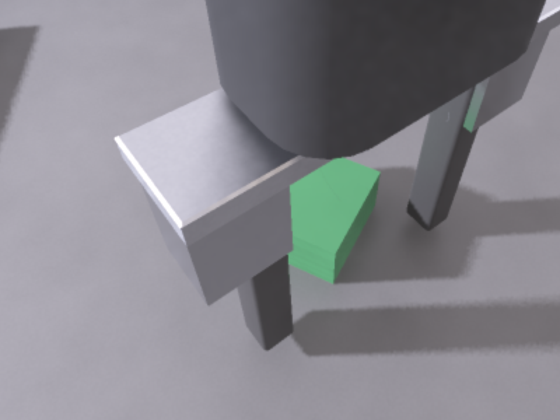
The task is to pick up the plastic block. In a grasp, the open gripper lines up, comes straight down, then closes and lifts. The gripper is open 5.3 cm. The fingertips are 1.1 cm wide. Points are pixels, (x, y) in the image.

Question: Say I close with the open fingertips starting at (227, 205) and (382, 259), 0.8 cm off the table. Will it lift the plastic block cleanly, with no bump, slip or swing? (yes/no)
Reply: yes
